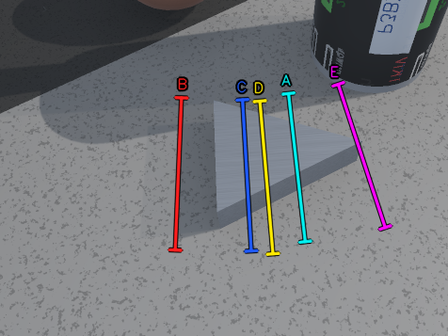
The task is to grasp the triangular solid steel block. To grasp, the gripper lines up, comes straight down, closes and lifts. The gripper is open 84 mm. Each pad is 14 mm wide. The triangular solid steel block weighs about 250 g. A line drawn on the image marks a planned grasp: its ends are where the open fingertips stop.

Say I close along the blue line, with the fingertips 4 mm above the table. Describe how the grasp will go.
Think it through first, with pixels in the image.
Open fingertips: (242, 99) and (251, 250)
Way in: clear.
The fingers overlap it by 12 mm from their tips.
Width at the pads: 53 mm
Once gripped, the pads press on it about 25° from head-on.
Weight: about 250 g
Center of mass: (264, 158), 9 mm horizontally from the middle of where it's gripped
The pads can hold that.
Answer: It's held firmly, and lifts cleanly.
